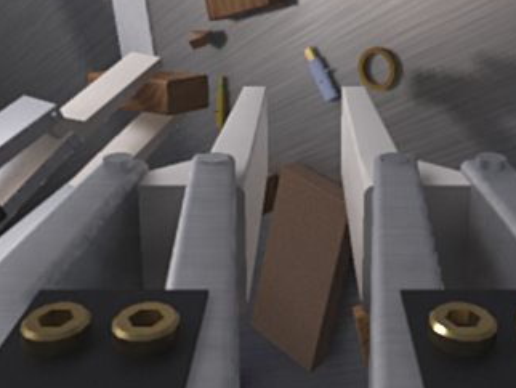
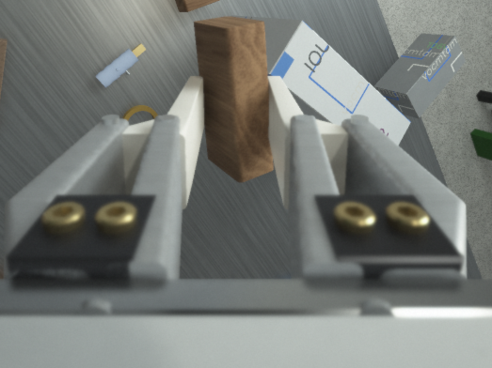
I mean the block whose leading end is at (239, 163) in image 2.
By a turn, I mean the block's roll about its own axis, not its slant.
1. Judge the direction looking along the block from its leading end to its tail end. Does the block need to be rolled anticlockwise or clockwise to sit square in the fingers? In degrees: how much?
31 degrees anticlockwise
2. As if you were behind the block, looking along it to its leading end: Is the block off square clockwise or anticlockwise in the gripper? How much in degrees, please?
31 degrees anticlockwise
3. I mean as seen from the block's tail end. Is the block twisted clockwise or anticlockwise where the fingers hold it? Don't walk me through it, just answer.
anticlockwise
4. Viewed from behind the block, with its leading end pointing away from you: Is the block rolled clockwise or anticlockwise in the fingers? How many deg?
31 degrees anticlockwise
